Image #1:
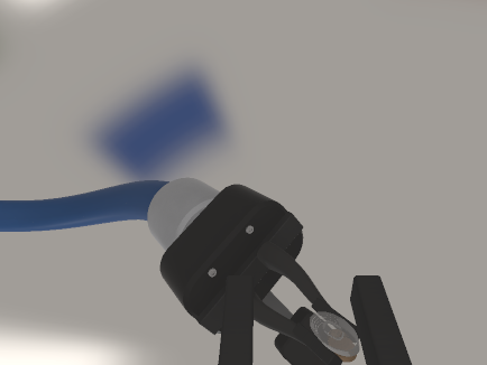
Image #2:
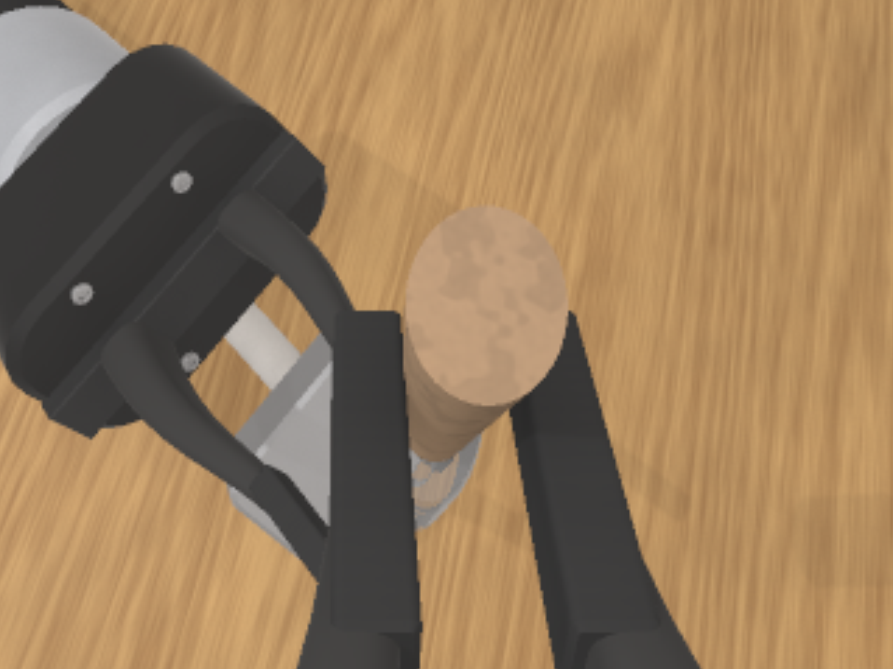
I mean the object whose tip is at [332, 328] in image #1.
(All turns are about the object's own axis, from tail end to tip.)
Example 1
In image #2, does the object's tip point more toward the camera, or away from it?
Away

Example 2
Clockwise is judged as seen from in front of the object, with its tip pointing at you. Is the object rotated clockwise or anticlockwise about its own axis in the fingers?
Anticlockwise

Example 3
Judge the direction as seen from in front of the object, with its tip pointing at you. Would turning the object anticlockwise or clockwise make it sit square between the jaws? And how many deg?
Clockwise, 11°
